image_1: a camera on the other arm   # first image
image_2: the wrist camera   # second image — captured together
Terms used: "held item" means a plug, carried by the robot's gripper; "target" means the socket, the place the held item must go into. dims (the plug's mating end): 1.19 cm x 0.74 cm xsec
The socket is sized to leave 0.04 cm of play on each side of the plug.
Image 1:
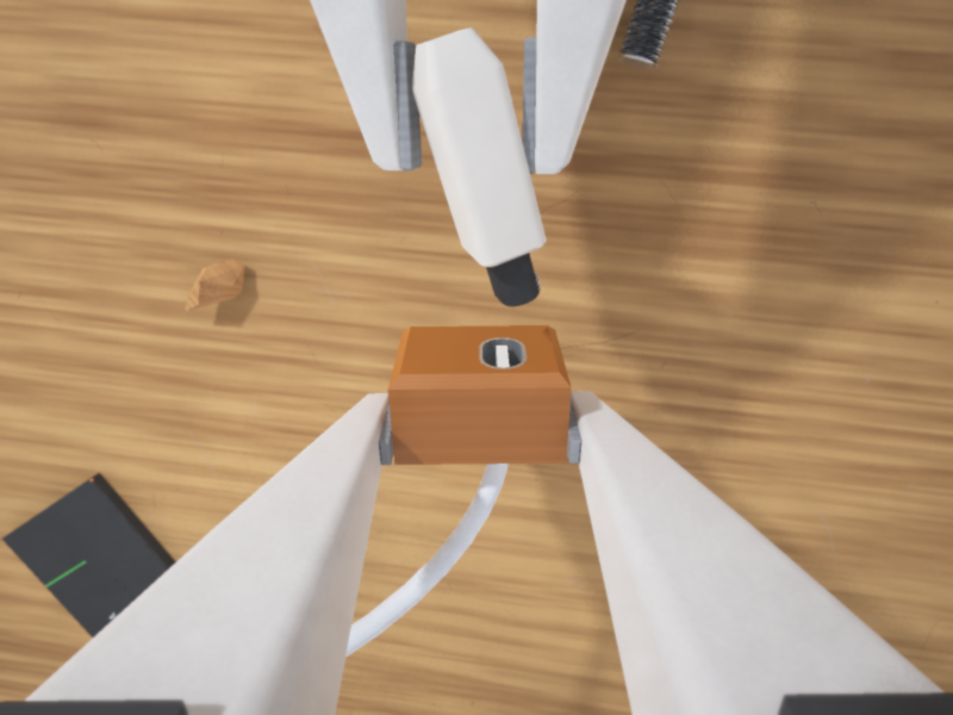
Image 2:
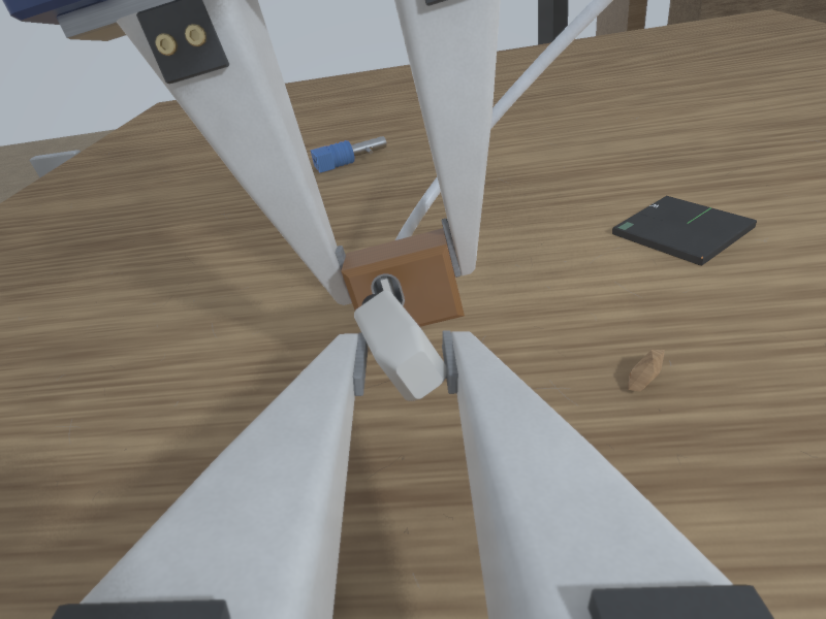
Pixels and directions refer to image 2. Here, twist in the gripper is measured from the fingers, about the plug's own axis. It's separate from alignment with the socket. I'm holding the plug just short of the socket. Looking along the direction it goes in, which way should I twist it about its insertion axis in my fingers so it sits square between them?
Clockwise
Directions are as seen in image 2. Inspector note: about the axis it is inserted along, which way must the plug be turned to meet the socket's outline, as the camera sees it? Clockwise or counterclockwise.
clockwise
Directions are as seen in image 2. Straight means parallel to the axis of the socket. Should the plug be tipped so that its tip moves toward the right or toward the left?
Its tip should move toward the right.
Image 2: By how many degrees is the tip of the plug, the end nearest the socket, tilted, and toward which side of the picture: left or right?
14° to the left
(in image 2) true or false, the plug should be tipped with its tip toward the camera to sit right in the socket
true
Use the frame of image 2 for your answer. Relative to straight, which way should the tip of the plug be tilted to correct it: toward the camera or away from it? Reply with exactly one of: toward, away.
toward
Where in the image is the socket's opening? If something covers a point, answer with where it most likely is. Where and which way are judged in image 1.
[502, 352]
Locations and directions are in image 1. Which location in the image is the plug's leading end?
[516, 293]
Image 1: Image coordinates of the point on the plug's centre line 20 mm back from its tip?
[487, 193]
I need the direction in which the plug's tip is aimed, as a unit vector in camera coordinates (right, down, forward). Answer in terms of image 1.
[0.28, 0.83, 0.48]
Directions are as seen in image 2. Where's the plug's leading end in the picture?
[377, 311]
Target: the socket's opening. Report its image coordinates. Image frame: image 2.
[387, 293]
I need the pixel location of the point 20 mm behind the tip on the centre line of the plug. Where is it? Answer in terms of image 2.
[393, 334]
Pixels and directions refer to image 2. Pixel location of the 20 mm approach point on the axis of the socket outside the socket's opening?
[385, 321]
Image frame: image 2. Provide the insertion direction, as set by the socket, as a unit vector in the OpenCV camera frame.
[-0.01, -0.43, 0.90]
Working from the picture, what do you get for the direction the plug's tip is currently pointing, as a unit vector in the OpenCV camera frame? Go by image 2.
[-0.26, -0.31, 0.91]
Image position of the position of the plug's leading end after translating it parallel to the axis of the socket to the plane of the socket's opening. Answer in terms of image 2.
[379, 294]
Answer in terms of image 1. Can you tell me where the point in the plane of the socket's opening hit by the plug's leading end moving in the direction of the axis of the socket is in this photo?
[515, 354]
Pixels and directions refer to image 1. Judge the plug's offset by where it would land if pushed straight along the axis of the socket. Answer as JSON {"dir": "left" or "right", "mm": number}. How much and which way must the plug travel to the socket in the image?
{"dir": "left", "mm": 2.6}
